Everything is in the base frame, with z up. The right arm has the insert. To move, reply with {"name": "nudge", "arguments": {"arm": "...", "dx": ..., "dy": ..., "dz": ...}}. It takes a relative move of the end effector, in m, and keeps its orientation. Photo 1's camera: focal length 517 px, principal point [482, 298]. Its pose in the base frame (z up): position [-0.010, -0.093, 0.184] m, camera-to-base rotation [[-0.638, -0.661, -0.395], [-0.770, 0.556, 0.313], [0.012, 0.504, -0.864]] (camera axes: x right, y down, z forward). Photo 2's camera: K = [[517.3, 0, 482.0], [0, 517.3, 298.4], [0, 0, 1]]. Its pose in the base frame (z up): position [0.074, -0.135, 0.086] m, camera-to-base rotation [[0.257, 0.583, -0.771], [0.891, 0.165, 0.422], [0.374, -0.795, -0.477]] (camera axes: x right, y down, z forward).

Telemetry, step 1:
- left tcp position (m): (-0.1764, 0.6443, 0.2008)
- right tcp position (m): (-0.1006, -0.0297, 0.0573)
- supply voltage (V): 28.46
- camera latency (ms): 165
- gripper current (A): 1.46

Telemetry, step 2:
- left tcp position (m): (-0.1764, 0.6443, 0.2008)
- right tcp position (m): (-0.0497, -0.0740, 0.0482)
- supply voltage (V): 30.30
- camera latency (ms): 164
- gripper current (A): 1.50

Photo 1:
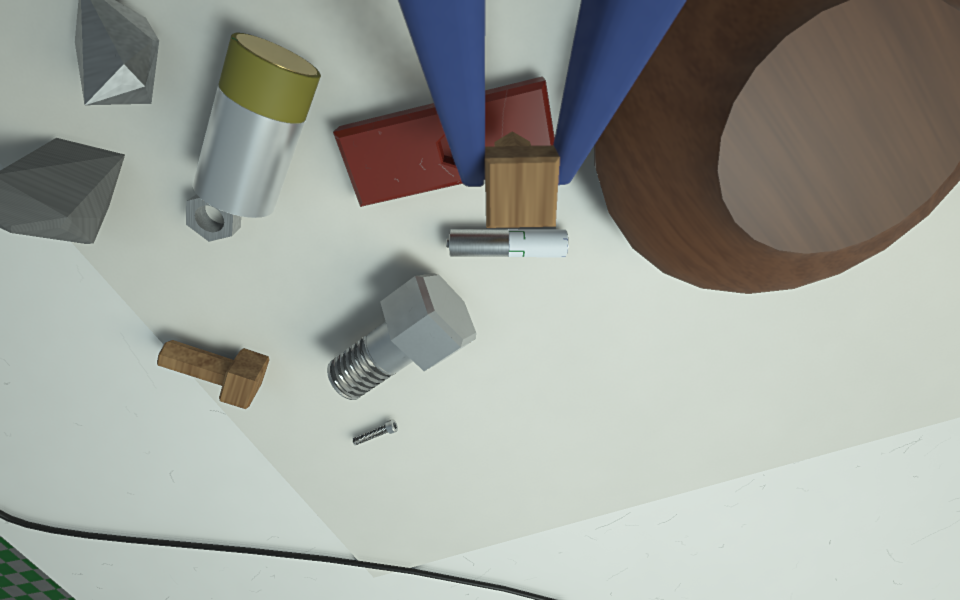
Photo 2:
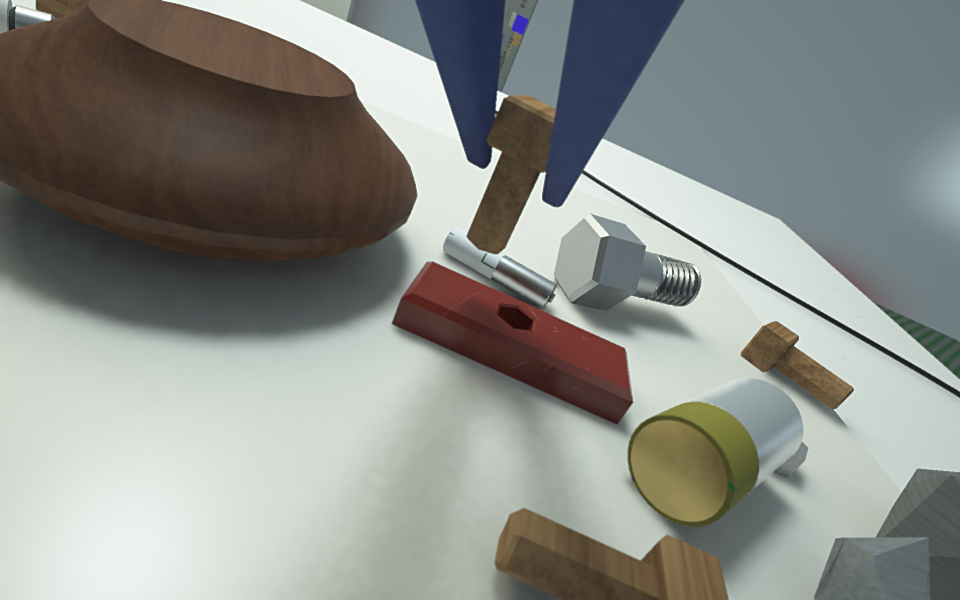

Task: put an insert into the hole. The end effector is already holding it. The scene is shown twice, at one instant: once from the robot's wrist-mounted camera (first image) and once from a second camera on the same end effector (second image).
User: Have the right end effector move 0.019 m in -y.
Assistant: {"name": "nudge", "arguments": {"arm": "right", "dx": 0.0000, "dy": -0.0190, "dz": 0.0000}}

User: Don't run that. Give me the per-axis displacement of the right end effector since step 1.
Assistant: (0.0509, -0.0443, -0.0091)

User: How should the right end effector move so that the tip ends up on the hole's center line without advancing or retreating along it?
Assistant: {"name": "nudge", "arguments": {"arm": "right", "dx": 0.0082, "dy": 0.0154, "dz": 0.0000}}
